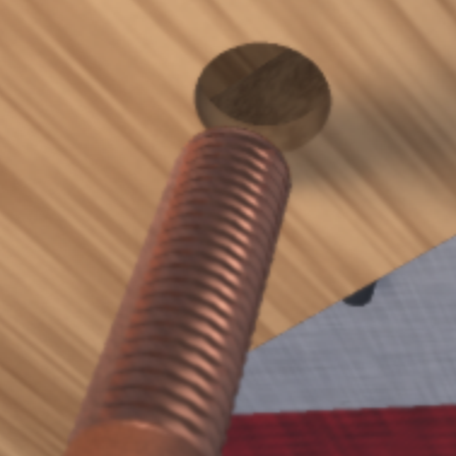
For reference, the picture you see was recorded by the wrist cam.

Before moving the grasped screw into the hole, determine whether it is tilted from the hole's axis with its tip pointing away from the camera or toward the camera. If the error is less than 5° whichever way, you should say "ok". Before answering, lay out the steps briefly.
Tip at (234, 173)
30 mm back along its center line: (154, 422)
If it were straight, that would be at (211, 443)
The difference has a component of 14.6 px toward the camera
At about 10.27 px/mm, that's 14.6 / 10.27 = 1.4 mm
Its tail end leans asin(1.4 / 30) = 3° that way, so its tip points away from the camera
So: ok
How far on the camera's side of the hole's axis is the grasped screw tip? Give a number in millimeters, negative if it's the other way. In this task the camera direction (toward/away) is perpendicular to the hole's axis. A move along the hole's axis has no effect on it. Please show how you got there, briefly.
Tip at (234, 173), hole at (262, 100)
Gap along the axis ≈ 4.1 mm
Pushed straight in, it lands at (236, 144)
Its miss has a component of 45.4 px away from the camera
Scale that way ≈ 9.6 px/mm
Offset = 45.4 / 9.6 = 4.7 mm
So: -4.7
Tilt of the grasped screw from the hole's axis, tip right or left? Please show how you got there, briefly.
Tip at (234, 173)
30 mm back along its center line: (154, 422)
If it were straight, that would be at (211, 443)
The difference has a component of 58.4 px left
At about 15.06 px/mm, that's 58.4 / 15.06 = 3.9 mm
Its tail end leans asin(3.9 / 30) = 7° that way, so its tip points right
So: Right
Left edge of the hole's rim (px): (194, 95)
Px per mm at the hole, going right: 11.9
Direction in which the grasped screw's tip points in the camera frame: [0.10, -0.55, 0.83]
